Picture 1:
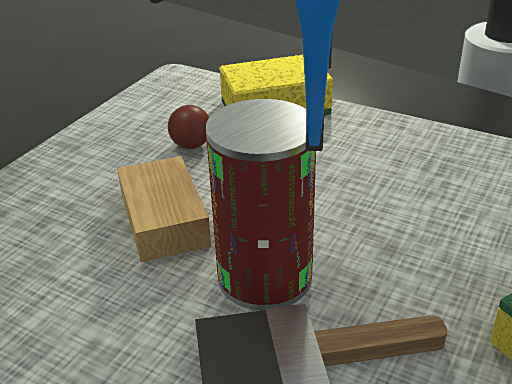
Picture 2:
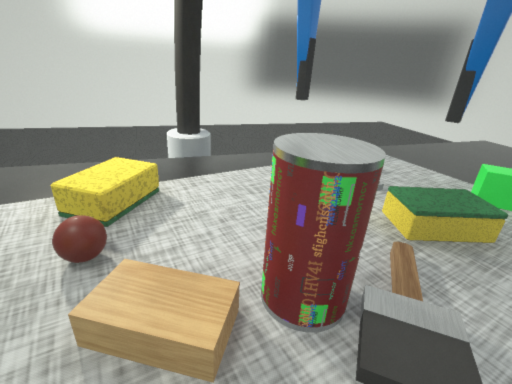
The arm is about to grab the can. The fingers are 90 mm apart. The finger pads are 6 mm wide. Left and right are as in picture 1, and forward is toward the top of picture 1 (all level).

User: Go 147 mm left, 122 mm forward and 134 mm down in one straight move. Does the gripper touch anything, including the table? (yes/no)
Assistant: yes
